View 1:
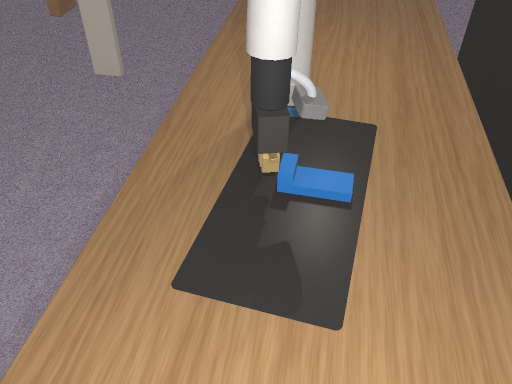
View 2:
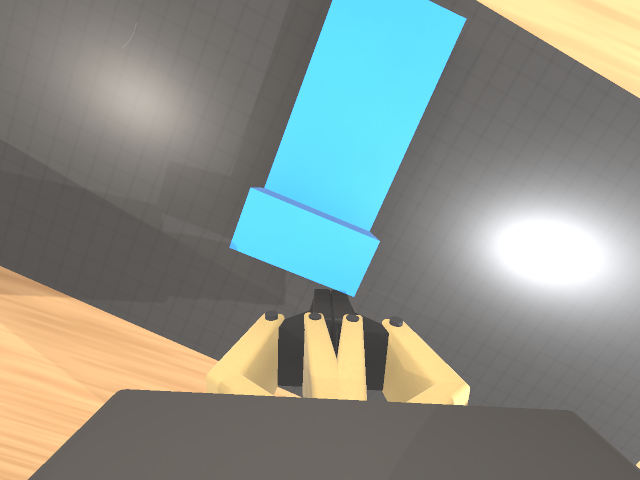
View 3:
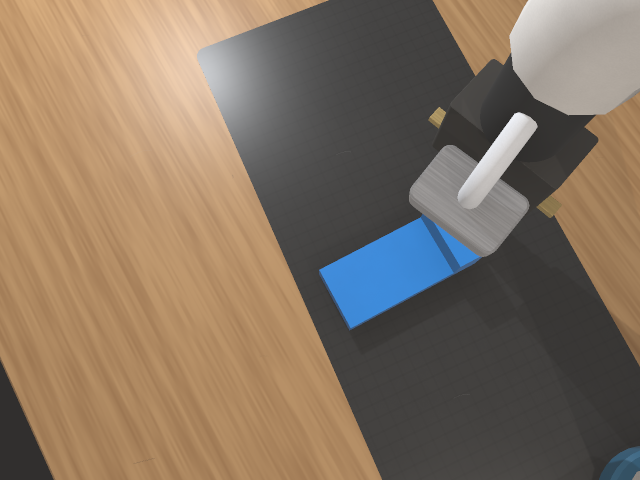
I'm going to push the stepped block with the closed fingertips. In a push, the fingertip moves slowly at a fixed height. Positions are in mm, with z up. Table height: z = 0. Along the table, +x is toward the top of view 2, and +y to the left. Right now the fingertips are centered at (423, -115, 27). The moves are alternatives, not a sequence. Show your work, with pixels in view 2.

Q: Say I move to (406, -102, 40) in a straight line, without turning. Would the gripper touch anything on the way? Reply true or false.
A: Path of the gripper's tip: (329, 314) to (299, 364)
Height above the table: 27 mm to 40 mm
Nothing is in the way.
Answer: false

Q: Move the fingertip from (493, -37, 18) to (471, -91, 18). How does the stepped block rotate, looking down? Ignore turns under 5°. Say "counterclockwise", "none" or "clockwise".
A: Center of mass: (338, 159)
Path: (158, 159) to (277, 208)
Looking along the push, its line passes 31 mm right of the center of mass.
Pushing on the right turns it counterclockwise.
Answer: counterclockwise

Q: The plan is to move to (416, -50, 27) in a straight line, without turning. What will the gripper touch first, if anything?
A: Path of the gripper's tip: (329, 314) to (193, 327)
Height above the table: 27 mm to 27 mm
Nothing is in the way.
Answer: Nothing
